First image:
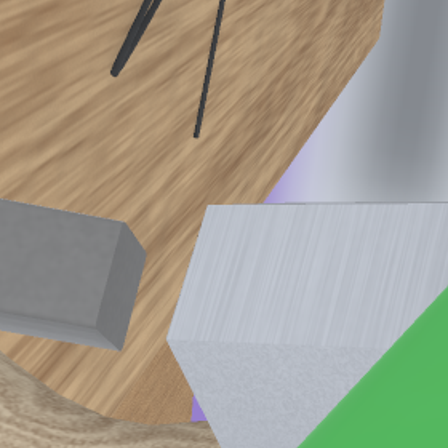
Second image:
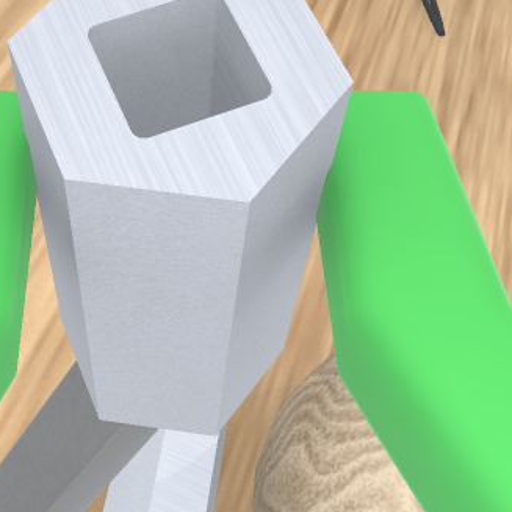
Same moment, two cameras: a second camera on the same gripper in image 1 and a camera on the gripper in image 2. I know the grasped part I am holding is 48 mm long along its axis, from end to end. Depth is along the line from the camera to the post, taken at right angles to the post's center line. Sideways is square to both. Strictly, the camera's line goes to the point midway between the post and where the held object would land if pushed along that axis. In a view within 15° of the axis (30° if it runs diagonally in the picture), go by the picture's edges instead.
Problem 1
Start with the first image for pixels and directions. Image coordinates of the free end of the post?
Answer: x=122, y=288
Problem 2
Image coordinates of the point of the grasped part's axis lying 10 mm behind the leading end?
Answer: x=356, y=324
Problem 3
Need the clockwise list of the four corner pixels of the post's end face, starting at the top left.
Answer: x=123, y=219, x=147, y=253, x=121, y=352, x=94, y=327
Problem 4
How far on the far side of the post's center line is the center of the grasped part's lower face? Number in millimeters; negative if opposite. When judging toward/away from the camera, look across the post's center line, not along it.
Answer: -1.3
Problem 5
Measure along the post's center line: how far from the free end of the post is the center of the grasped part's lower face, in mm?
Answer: 11.8 mm
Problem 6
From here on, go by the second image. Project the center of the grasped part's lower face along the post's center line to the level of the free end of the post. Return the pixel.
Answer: x=125, y=391
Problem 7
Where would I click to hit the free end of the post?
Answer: x=129, y=381
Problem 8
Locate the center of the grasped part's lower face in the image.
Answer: x=171, y=335
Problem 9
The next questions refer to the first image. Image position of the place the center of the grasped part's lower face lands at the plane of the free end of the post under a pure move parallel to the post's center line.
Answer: x=116, y=296
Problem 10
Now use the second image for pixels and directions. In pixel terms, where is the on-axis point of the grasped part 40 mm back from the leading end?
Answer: x=176, y=126
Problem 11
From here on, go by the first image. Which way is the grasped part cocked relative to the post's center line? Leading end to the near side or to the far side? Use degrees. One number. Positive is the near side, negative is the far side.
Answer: -27
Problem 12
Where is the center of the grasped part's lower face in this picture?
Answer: x=256, y=321
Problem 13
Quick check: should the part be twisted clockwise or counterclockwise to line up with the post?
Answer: counterclockwise
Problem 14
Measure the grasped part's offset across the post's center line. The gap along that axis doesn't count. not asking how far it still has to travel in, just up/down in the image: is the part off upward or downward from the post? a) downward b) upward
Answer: a
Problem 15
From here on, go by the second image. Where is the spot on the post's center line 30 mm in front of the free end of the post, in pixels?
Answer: x=258, y=223
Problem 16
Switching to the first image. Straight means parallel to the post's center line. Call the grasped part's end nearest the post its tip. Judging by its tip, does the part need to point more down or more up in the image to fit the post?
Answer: up
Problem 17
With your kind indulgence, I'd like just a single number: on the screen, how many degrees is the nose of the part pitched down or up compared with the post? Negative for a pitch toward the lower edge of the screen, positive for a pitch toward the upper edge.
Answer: -7°
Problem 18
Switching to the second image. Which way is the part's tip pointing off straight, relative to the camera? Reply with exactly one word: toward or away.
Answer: away
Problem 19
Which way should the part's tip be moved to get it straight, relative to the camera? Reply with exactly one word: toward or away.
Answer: toward
